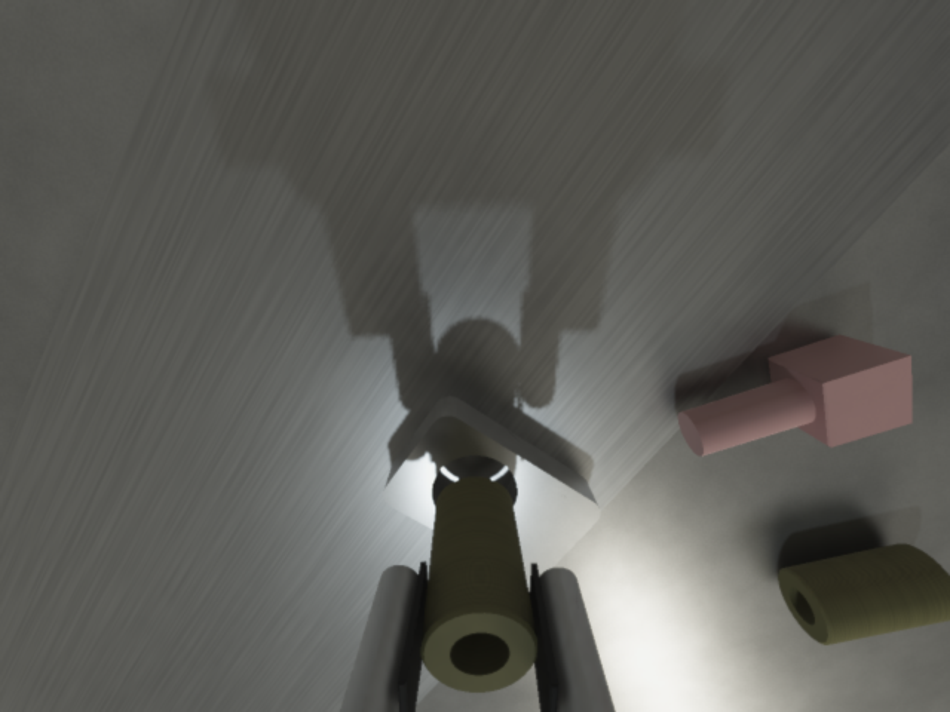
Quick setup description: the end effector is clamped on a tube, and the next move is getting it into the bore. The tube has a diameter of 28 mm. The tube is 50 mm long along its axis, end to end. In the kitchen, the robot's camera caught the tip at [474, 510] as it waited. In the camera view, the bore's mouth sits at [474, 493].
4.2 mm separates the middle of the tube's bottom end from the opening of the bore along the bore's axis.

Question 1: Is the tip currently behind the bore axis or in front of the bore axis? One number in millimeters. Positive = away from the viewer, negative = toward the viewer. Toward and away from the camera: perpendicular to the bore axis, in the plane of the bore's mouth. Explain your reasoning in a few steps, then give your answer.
Tip at [474, 510], bore at [474, 493]
Gap along the axis ≈ 4.2 mm
Pushed straight in, it lands at [474, 502]
Its miss has a component of 9.1 px away from the viewer
Scale that way ≈ 2.3 px/mm
Offset = 9.1 / 2.3 = 4.0 mm
So: 4.0

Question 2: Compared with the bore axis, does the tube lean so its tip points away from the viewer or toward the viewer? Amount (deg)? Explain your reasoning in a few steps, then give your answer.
Tip at [474, 510]
50 mm back along its center line: [479, 654]
If it were straight, that would be at [478, 654]
The difference has a component of 0.1 px toward the viewer
At about 3.03 px/mm, that's 0.1 / 3.03 = 0.0 mm
Its rear end leans asin(0.0 / 50) = 0° that way
So: 0°
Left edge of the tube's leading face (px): [435, 511]
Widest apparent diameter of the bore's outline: 87 px
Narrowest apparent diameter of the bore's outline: 73 px
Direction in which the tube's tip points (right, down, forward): [-0.03, -0.31, 0.95]
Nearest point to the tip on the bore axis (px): [474, 500]
